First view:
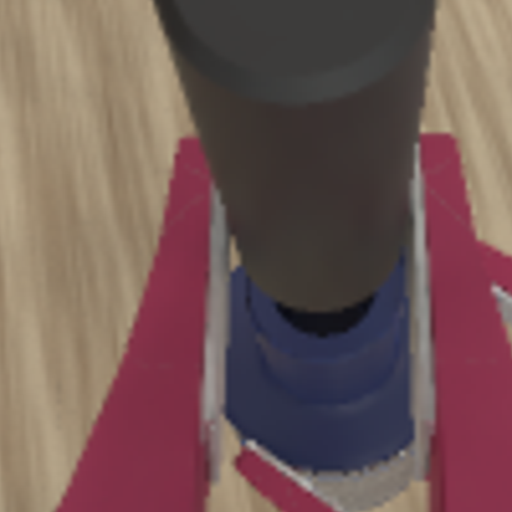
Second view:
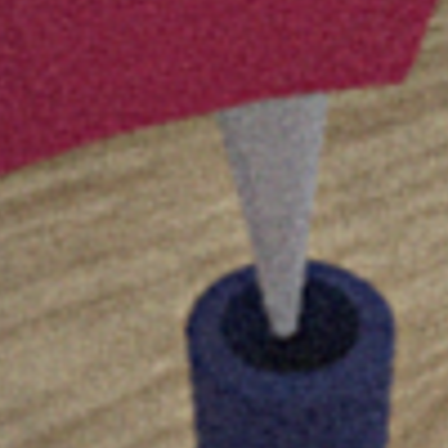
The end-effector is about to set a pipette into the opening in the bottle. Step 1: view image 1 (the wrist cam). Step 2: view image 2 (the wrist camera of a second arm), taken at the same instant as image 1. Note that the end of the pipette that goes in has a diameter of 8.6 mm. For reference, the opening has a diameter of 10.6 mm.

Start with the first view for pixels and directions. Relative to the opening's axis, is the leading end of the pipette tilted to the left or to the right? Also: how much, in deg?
1 degree left
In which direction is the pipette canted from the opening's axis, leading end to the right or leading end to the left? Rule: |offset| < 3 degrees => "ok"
ok
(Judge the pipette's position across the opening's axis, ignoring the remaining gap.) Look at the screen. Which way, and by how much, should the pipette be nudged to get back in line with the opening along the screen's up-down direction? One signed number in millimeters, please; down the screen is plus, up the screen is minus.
-0.7 mm
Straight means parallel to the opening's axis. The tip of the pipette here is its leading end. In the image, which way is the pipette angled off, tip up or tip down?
Tip up
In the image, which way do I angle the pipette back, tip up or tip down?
Tip down
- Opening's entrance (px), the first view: (323, 284)
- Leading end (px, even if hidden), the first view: (324, 291)
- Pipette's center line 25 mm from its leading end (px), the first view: (319, 232)
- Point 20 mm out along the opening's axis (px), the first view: (317, 230)
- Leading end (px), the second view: (283, 326)
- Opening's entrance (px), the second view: (290, 323)
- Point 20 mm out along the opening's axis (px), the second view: (286, 100)
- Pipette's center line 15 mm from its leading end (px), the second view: (274, 169)
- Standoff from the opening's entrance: 0.2 mm
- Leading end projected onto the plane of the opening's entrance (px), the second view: (283, 328)
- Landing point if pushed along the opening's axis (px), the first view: (324, 291)
